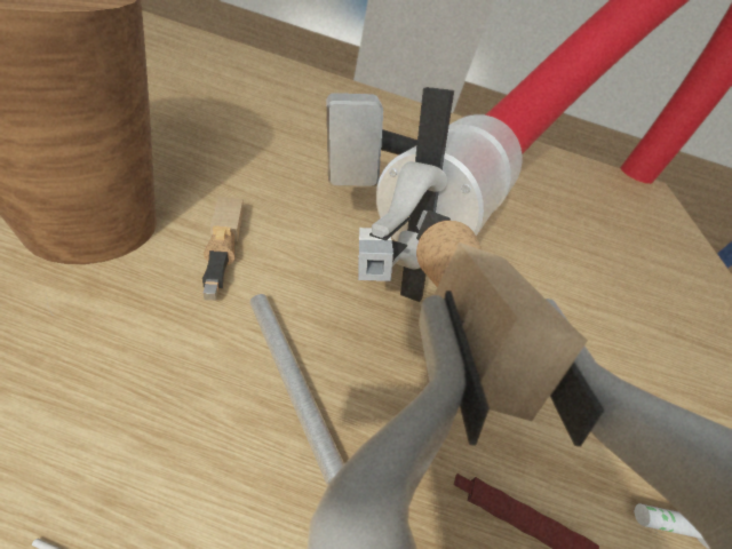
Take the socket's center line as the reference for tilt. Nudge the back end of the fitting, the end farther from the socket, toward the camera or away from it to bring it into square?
Away from it
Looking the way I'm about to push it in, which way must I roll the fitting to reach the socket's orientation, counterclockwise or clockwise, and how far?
Counterclockwise, 18°.
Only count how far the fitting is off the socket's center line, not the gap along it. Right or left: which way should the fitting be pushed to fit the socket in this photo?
It should be pushed to the left.
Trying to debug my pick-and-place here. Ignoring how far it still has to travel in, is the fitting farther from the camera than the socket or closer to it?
Closer
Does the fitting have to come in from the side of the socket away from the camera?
No
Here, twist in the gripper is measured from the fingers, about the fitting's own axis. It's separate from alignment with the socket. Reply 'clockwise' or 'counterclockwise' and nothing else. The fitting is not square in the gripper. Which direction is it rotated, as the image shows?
clockwise
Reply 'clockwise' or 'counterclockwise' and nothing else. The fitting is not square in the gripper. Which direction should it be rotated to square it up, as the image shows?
counterclockwise
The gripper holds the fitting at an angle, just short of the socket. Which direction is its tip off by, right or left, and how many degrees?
Left, 3 degrees
